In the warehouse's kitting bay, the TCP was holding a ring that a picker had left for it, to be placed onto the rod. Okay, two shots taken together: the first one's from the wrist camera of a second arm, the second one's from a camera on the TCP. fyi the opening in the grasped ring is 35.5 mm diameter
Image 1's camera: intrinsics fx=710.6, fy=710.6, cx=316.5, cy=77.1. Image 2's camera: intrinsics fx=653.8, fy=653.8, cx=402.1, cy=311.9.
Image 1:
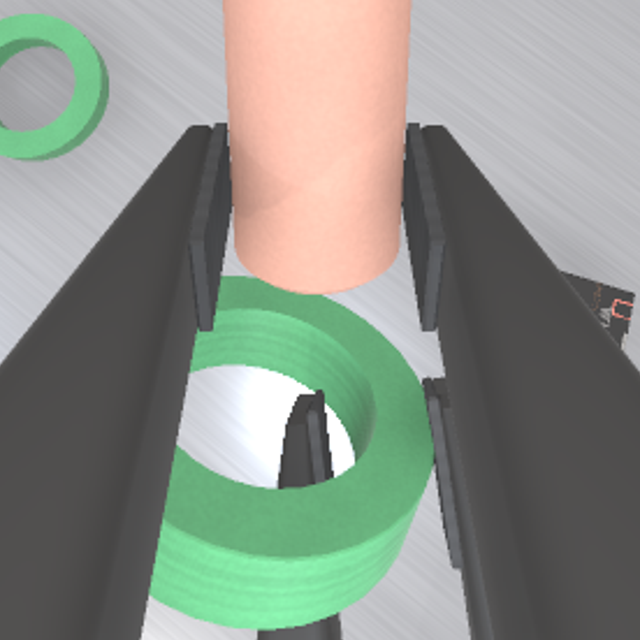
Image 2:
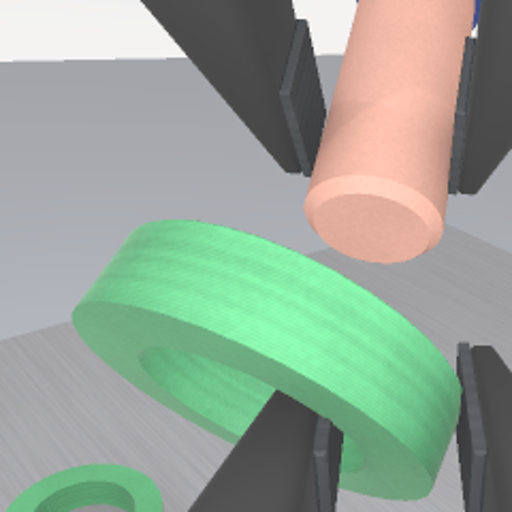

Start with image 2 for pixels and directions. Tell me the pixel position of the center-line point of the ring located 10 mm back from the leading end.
[262, 398]
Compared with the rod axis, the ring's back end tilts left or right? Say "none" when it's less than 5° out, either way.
left
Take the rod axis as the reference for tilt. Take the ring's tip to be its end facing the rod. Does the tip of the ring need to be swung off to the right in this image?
No.
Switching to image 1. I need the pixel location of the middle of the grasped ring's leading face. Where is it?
[266, 385]
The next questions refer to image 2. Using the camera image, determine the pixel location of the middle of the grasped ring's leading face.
[293, 340]
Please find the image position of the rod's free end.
[371, 231]
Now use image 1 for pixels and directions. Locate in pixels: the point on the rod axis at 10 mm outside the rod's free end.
[317, 307]
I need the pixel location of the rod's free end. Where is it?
[317, 251]
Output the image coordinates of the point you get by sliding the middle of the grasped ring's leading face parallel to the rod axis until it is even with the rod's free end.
[262, 261]
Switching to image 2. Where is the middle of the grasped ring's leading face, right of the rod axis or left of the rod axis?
left
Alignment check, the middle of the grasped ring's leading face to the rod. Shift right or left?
right
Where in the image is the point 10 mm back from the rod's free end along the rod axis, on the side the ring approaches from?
[361, 281]
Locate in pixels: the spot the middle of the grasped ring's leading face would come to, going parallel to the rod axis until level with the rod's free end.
[324, 216]
